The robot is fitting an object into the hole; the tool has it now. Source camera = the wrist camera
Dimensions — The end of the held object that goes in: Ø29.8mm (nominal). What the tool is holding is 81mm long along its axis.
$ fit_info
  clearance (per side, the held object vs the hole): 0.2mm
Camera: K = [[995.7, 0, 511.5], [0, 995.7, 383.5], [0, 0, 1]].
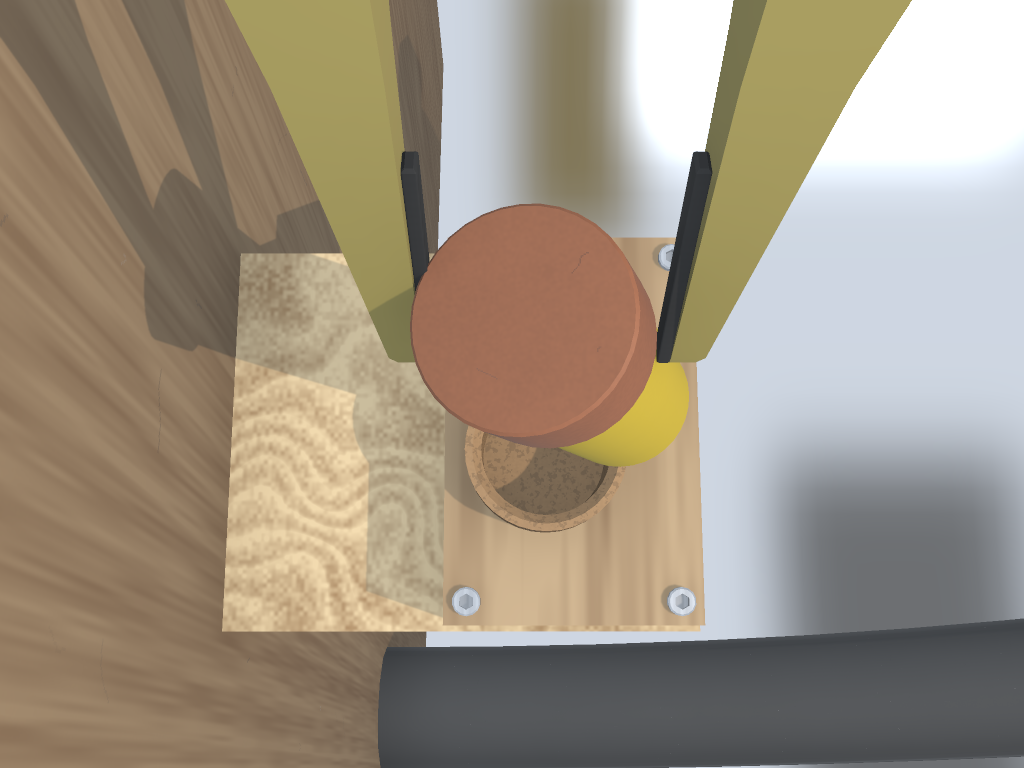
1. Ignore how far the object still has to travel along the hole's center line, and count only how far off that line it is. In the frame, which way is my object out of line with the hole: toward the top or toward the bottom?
top
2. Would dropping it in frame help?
Yes
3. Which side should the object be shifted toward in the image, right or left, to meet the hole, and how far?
Left, 16 mm
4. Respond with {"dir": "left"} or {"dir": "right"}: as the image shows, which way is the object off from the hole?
{"dir": "right"}
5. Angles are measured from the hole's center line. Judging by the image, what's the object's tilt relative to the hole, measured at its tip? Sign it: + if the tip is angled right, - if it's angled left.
16°
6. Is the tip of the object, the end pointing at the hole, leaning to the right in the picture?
Yes
